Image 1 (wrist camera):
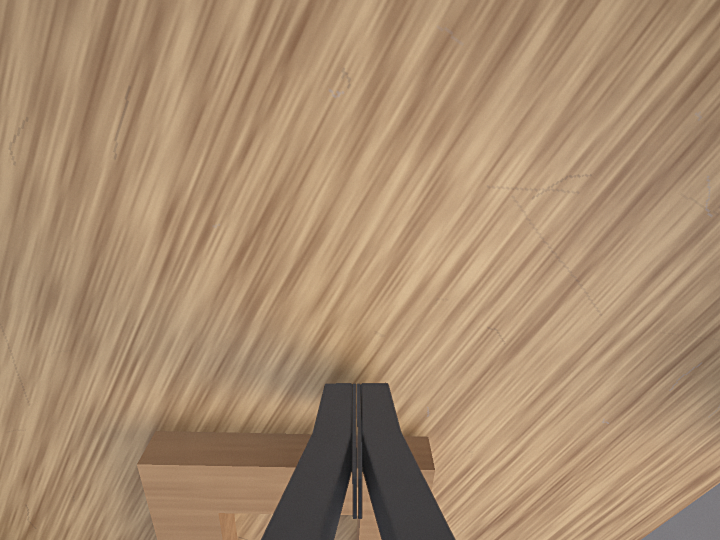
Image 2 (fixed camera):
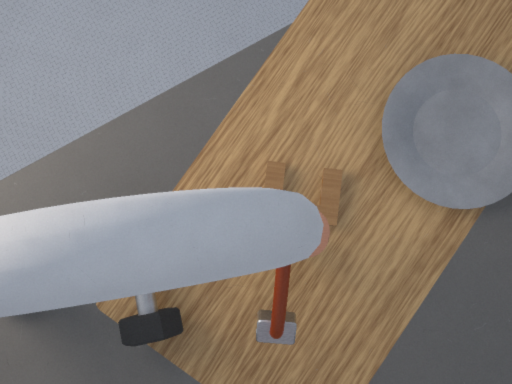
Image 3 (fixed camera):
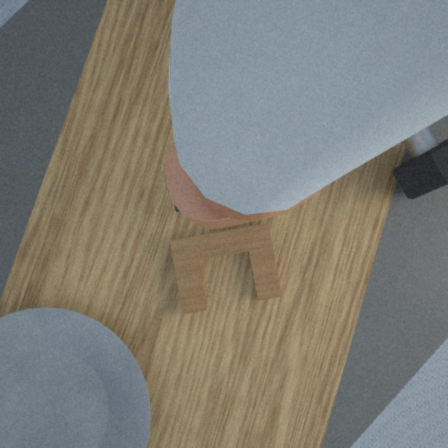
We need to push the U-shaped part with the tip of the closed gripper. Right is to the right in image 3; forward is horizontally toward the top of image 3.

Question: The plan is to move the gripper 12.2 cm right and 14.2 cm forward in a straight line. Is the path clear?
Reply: No
